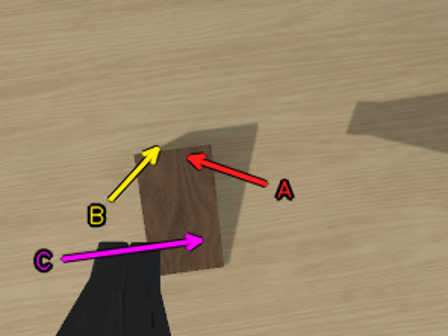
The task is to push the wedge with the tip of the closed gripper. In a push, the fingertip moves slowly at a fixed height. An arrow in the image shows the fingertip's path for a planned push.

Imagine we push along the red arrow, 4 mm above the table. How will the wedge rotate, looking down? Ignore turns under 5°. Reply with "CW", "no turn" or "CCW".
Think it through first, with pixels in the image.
The push goes from (265, 183) to (190, 157).
In the image, it goes mostly left.
The center of mass is at (177, 195).
The push's line passes above the center of mass.
Pushing left, above the center of mass, turns it counterclockwise.
Answer: CCW
